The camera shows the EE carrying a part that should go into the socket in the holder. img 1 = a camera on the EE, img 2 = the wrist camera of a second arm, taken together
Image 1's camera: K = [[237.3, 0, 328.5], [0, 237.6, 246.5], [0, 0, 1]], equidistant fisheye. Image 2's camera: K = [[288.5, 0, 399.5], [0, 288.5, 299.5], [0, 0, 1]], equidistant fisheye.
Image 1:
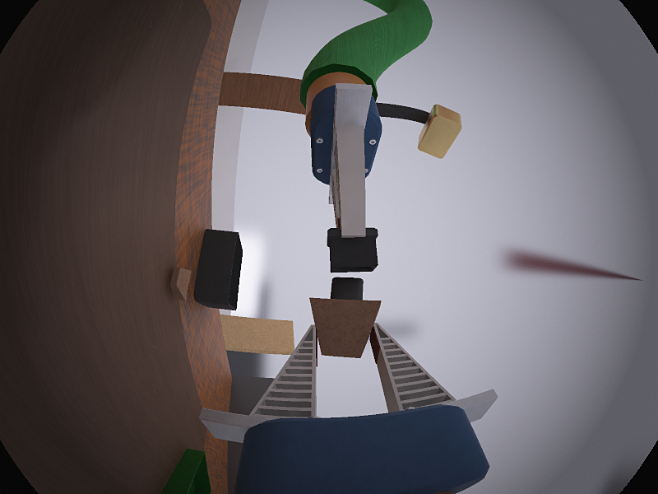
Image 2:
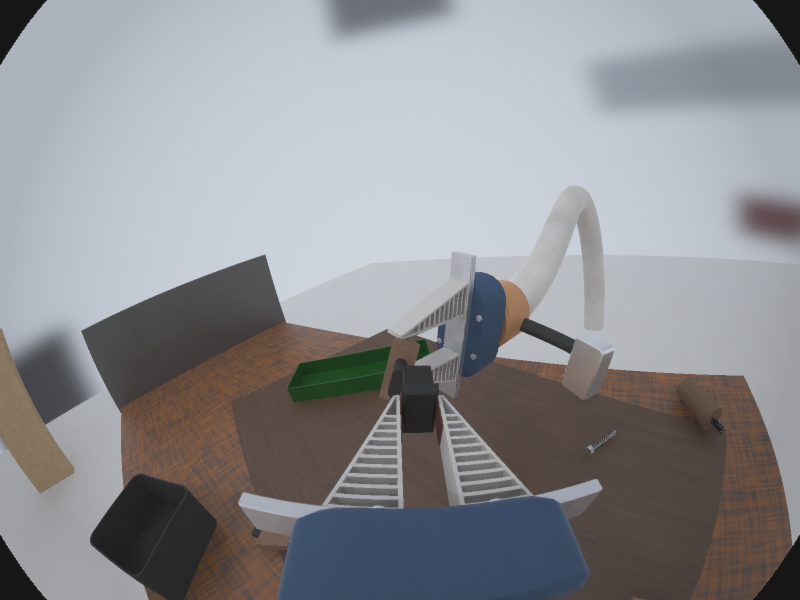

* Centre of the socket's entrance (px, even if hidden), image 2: (415, 385)
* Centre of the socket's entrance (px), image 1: (353, 269)
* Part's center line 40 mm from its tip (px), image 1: (342, 343)
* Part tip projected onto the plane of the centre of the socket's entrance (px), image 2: (396, 388)
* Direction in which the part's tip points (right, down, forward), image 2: [-0.08, 0.22, -0.97]
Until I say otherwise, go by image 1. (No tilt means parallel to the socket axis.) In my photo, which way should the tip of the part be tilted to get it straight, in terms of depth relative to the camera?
Toward the camera
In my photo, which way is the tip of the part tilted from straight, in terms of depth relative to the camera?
Away from the camera
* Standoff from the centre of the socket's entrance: 3.6 mm
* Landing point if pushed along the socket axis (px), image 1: (347, 273)
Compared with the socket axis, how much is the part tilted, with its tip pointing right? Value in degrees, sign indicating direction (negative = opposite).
7
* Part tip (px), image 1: (347, 279)
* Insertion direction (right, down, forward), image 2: [0.02, 0.35, -0.94]
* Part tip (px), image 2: (396, 384)
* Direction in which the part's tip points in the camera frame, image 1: [0.09, -0.90, 0.43]
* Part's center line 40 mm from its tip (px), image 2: (401, 356)
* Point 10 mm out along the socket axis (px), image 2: (414, 374)
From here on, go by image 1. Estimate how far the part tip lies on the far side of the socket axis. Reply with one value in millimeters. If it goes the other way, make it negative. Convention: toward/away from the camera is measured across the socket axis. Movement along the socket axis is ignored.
10.1
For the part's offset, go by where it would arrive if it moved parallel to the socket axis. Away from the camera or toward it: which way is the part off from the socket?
away
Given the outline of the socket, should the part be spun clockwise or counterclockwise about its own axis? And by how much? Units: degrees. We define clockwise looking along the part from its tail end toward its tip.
Clockwise, 12°
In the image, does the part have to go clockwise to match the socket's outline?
Yes.
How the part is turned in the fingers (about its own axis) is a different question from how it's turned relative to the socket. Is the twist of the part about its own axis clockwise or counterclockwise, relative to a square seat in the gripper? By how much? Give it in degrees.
Counterclockwise, 11°
